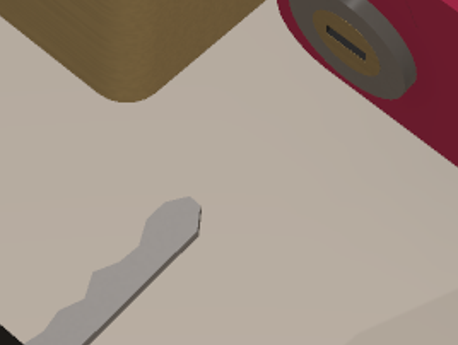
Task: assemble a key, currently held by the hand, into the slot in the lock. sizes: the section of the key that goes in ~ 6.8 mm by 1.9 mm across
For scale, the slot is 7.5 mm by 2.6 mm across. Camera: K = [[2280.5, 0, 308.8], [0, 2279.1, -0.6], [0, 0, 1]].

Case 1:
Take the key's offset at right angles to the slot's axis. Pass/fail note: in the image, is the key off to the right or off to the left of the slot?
Off to the right
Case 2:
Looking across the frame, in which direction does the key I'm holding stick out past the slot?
To the right.
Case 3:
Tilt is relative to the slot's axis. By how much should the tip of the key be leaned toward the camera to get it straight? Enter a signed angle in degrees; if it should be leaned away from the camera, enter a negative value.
-3.1°
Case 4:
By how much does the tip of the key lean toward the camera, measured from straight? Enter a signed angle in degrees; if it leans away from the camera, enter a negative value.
3.1°
